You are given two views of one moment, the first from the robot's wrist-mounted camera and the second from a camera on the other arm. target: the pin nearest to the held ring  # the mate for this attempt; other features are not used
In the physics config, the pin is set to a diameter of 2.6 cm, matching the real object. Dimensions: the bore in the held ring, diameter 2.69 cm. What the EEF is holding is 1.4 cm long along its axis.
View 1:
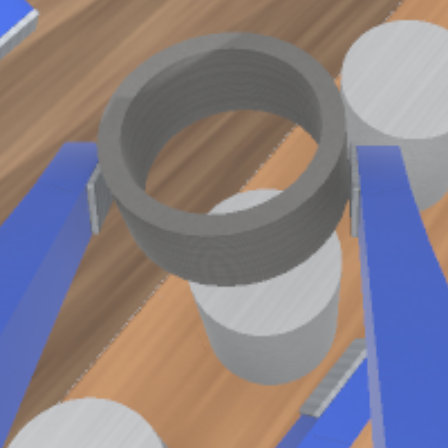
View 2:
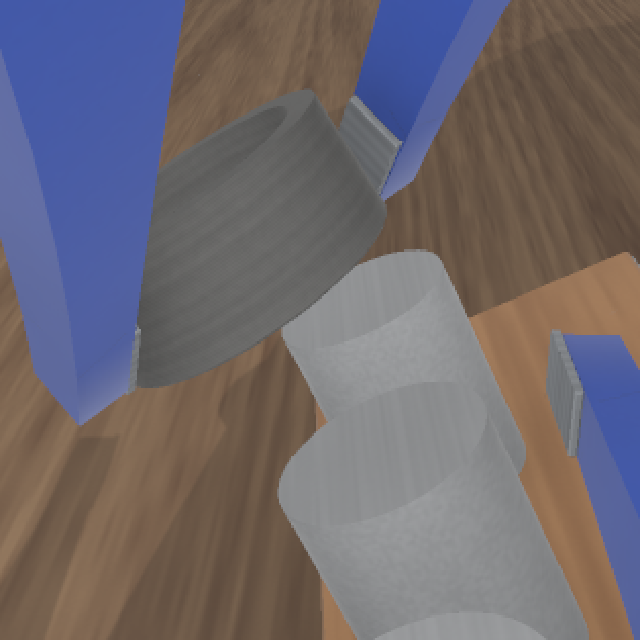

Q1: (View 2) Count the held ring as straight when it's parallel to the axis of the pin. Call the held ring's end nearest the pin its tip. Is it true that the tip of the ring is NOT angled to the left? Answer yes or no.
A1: yes
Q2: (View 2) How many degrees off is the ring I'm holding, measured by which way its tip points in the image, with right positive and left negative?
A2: 7°
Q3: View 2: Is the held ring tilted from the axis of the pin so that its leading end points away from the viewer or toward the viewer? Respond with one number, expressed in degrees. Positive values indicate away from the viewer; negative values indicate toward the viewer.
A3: -4
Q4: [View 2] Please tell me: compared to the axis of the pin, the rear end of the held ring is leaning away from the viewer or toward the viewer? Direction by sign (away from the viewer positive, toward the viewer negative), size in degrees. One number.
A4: 4
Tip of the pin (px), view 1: (264, 259)
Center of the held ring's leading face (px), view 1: (236, 184)
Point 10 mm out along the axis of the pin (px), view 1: (261, 236)
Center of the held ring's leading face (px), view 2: (256, 291)
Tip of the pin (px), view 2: (380, 449)
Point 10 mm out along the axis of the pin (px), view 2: (343, 379)
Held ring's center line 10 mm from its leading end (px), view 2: (203, 214)
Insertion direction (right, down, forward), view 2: [0.42, 0.81, 0.40]
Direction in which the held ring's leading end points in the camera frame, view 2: [0.53, 0.78, 0.33]
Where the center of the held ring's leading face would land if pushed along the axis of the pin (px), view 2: (347, 461)
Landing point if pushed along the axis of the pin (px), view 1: (246, 244)
